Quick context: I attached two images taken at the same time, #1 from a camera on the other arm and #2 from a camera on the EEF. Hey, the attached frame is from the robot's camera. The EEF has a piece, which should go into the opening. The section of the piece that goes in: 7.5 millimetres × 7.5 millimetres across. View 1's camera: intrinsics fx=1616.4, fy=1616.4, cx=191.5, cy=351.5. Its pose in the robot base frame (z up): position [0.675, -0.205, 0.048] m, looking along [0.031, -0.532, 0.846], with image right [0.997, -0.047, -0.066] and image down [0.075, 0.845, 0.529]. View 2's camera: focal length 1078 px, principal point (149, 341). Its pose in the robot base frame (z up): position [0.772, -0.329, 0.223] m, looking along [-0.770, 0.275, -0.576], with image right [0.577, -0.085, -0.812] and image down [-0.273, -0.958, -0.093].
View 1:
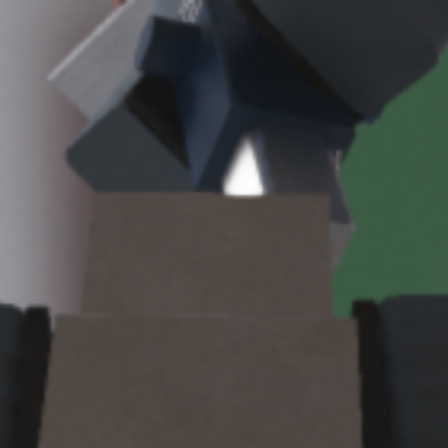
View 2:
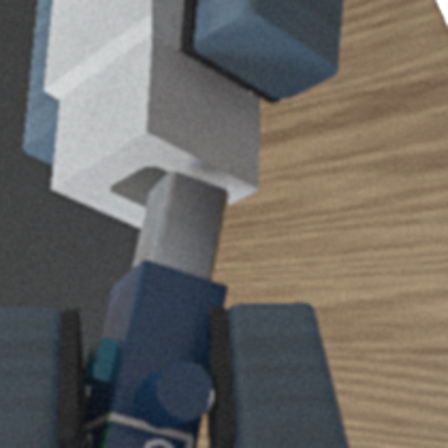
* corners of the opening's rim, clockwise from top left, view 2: (104, 189), (150, 163), (204, 189), (158, 213)
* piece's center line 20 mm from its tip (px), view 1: (259, 103)

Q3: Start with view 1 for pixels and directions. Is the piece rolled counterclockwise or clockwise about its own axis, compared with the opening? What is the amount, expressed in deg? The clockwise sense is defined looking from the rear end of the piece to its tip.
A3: 20° counterclockwise

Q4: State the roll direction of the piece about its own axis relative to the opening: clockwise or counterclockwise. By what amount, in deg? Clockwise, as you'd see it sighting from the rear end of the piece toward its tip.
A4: 20° counterclockwise
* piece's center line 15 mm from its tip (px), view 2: (163, 315)
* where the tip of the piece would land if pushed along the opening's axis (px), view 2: (190, 167)
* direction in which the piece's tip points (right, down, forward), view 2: [0.20, -0.94, 0.28]
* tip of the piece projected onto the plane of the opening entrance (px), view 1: (298, 280)
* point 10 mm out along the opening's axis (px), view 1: (215, 187)
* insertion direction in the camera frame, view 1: [-0.04, 0.75, -0.67]

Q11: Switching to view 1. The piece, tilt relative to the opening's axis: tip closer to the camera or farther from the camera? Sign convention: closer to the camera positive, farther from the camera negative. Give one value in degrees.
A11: 4
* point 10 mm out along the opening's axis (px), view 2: (150, 266)
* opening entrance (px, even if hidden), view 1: (212, 275)
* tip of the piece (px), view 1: (298, 252)
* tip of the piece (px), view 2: (189, 190)
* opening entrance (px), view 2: (154, 189)

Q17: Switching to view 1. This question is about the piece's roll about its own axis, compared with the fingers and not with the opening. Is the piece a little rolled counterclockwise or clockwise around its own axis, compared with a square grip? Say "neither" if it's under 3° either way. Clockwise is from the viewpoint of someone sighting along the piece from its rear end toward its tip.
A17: clockwise

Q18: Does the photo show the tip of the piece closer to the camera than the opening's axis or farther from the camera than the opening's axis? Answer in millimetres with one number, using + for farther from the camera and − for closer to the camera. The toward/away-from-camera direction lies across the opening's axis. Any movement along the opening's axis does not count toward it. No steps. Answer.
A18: 0.4
